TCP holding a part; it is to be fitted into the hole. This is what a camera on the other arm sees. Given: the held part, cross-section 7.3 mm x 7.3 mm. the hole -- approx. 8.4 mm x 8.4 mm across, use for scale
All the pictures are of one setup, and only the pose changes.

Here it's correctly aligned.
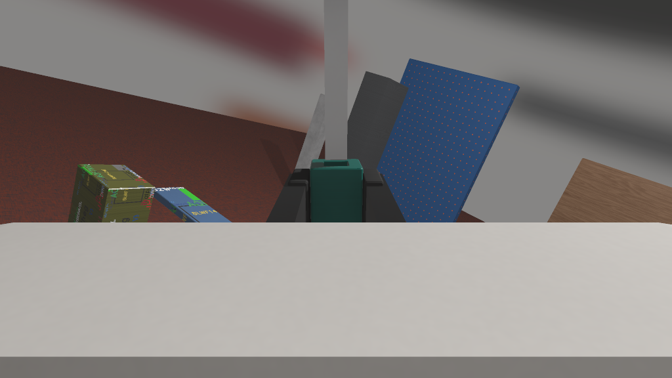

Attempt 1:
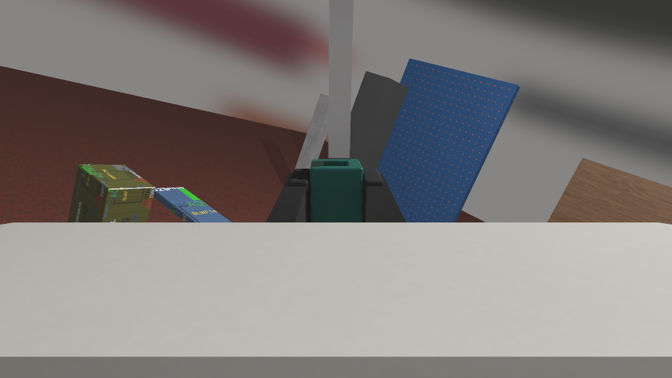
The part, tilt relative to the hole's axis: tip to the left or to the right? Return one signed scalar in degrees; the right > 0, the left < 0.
-1
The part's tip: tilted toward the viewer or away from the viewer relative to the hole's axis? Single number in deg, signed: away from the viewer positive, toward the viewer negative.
3
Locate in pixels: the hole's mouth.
[335, 163]
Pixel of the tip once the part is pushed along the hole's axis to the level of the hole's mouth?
[338, 161]
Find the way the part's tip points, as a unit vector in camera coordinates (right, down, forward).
[-0.01, 0.95, 0.31]

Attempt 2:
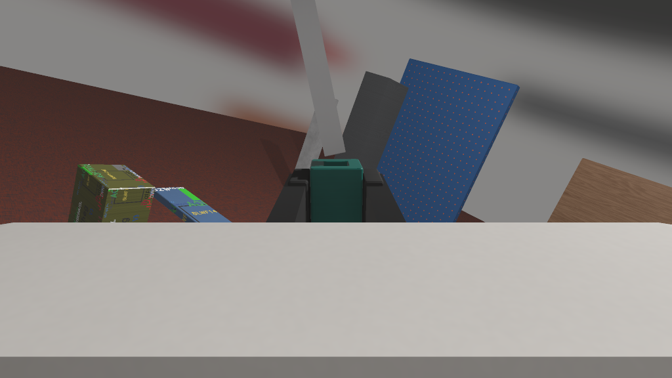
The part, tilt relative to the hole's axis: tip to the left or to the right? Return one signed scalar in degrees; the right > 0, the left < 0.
12
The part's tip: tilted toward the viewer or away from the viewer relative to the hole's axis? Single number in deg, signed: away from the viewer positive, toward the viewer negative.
1
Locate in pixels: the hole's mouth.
[335, 163]
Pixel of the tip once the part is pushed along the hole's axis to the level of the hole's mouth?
[334, 161]
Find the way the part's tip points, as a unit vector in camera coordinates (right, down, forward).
[0.20, 0.94, 0.28]

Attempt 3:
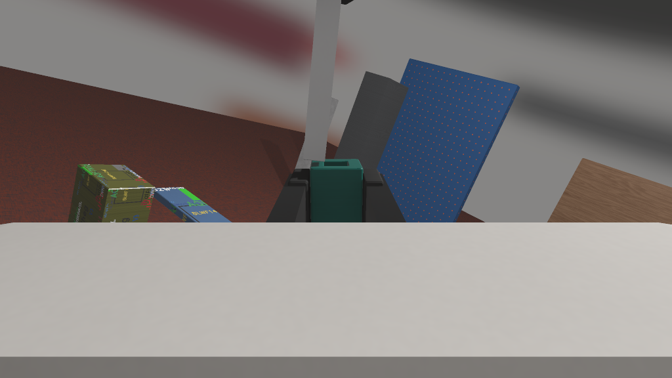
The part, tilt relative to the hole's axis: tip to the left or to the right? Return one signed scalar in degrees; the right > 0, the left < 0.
-6
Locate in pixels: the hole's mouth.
[335, 163]
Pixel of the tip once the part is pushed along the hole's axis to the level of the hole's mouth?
[314, 163]
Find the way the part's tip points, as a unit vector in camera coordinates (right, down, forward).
[-0.11, 0.96, 0.26]
